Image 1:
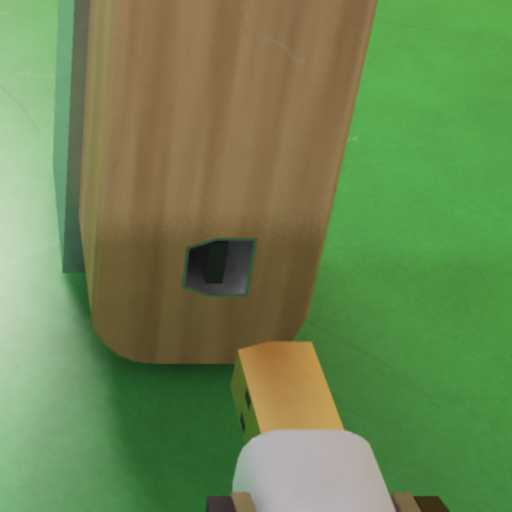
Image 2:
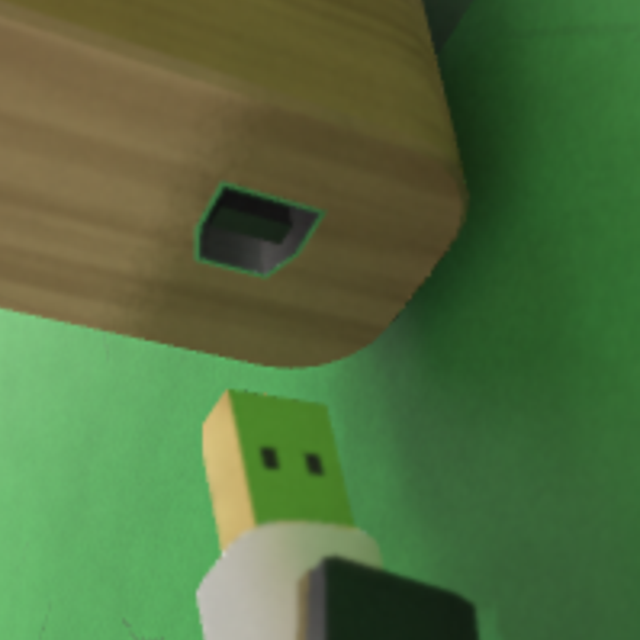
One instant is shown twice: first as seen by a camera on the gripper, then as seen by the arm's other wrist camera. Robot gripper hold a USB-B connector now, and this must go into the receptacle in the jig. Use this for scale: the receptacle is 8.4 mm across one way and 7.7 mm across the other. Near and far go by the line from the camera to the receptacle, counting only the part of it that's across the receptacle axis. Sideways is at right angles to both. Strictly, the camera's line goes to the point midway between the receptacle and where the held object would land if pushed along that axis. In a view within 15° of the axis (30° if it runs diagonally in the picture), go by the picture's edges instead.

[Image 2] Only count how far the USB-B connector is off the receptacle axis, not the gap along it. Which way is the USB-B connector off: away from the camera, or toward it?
toward
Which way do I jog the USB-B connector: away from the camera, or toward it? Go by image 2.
away
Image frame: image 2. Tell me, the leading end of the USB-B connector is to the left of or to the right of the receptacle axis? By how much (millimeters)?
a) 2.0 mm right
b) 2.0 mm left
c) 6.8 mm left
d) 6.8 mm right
b
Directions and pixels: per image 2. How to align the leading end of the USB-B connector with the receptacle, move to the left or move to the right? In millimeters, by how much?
2.0 mm right
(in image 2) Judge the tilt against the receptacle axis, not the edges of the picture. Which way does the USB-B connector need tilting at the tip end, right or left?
Right
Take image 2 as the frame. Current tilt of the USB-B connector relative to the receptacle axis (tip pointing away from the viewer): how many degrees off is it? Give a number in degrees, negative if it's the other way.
-2
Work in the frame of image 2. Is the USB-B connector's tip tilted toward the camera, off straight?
Yes.
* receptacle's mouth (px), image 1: x=218, y=267
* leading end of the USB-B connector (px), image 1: x=268, y=367
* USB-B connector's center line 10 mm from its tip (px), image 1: x=293, y=447
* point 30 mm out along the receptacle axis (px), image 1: x=281, y=466
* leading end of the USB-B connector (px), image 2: x=255, y=424
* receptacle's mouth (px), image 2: x=252, y=233
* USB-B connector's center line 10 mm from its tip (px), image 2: x=280, y=541
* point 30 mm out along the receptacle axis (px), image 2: x=305, y=555
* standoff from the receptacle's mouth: 19.8 mm
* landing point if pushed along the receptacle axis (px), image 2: x=223, y=216
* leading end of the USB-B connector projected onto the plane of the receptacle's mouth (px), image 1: x=228, y=248
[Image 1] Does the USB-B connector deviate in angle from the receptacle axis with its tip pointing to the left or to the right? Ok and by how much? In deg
1° right
